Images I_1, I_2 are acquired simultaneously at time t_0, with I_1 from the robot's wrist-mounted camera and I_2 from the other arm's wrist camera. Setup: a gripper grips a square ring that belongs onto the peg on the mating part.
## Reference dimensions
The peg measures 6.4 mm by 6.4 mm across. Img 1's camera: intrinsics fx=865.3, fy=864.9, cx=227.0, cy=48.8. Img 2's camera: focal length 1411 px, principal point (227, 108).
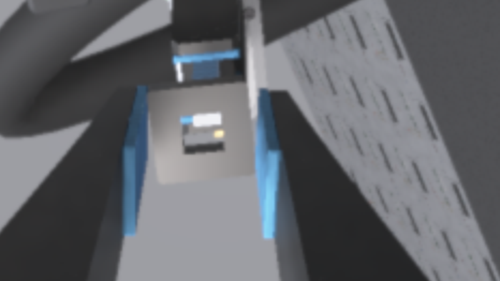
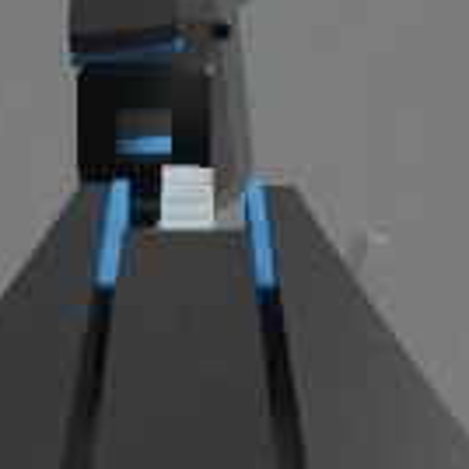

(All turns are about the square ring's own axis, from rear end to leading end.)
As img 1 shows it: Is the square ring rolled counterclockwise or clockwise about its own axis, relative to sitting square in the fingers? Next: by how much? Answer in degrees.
Counterclockwise, 7°
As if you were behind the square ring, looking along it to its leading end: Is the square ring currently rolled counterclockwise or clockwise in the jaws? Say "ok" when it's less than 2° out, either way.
Counterclockwise
